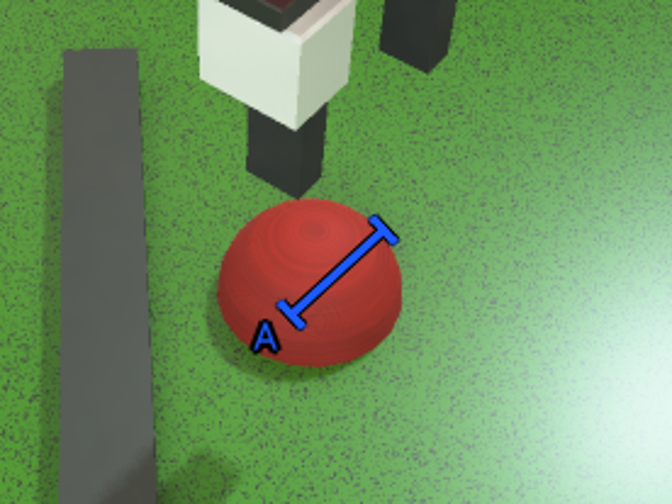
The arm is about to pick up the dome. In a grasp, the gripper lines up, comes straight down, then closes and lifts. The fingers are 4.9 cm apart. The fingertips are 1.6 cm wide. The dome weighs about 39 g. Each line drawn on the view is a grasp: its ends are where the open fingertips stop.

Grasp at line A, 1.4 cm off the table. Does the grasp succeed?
No.
